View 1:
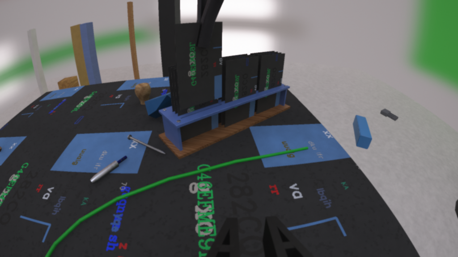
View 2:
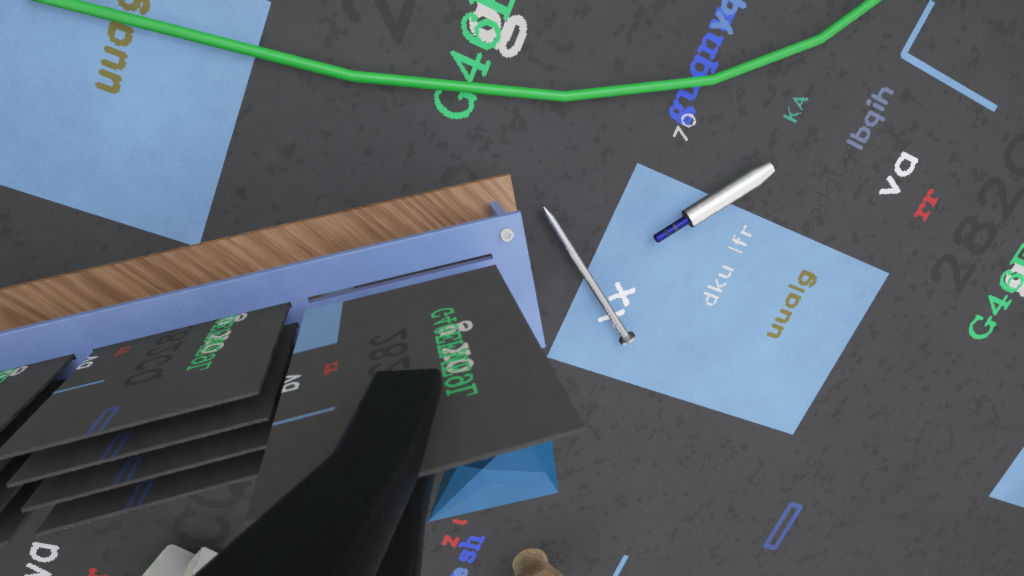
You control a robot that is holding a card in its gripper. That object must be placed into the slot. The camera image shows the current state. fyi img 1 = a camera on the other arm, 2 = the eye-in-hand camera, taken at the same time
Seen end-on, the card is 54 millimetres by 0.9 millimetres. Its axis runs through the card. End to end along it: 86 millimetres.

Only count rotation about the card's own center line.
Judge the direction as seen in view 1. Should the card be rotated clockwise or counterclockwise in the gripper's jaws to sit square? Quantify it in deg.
Clockwise, 6°
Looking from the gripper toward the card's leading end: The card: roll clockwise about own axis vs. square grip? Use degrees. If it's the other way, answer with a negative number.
-6
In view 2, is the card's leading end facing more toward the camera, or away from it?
Away
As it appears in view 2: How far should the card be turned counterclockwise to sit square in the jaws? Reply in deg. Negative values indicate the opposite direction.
-6
